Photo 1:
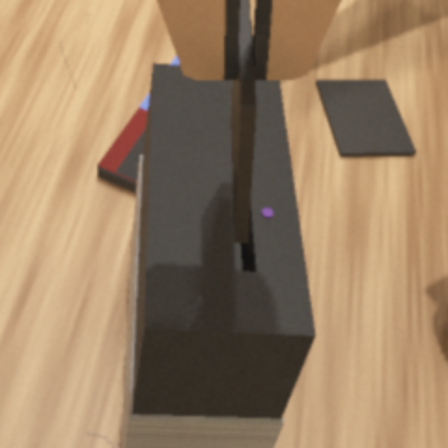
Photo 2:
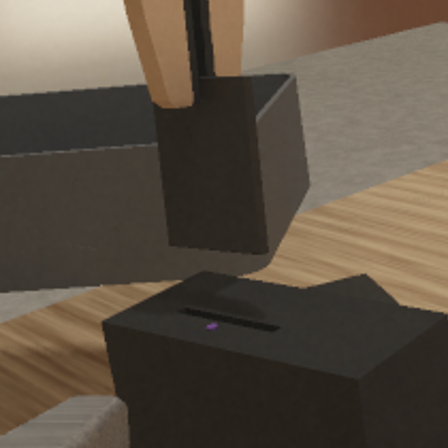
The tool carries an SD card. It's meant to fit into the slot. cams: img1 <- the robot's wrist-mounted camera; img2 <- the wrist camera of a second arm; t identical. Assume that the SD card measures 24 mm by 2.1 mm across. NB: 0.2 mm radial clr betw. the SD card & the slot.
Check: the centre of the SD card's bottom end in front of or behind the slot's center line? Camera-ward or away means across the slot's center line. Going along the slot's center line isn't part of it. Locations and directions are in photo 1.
In front

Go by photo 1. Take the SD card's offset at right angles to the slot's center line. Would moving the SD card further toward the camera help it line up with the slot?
No

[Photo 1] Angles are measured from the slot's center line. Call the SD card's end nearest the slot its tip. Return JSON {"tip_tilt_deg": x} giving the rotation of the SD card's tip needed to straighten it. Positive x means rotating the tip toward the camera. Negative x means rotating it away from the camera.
{"tip_tilt_deg": 5}

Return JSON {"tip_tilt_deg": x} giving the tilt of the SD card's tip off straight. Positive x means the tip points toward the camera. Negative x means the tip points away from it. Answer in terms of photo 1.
{"tip_tilt_deg": -5}

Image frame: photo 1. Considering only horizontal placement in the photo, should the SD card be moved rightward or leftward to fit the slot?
It should be moved rightward.

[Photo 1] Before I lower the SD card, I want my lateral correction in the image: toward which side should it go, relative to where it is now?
The right.

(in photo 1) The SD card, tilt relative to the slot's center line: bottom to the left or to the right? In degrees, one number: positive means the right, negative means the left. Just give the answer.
6

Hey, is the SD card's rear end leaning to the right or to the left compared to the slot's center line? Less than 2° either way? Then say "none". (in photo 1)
Left
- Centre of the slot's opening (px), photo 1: x=244, y=212
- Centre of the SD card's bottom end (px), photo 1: x=238, y=179
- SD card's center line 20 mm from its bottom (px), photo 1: x=242, y=99
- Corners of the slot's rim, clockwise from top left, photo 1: x=234, y=159, x=247, y=160, x=256, y=272, x=242, y=271
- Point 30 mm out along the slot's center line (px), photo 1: x=274, y=93
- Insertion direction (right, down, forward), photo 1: [-0.12, 0.75, 0.65]
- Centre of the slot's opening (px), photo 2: x=227, y=319
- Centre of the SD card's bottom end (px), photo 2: x=217, y=249
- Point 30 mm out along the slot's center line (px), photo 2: x=202, y=164
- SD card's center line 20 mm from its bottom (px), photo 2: x=206, y=142
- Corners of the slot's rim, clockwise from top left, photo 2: x=175, y=312, x=185, y=307, x=282, y=327, x=272, y=332
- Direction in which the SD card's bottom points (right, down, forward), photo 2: [0.07, 0.98, 0.17]
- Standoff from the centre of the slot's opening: 12 mm
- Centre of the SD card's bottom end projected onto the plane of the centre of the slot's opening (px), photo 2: x=227, y=310
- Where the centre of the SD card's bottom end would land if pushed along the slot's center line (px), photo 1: x=228, y=225
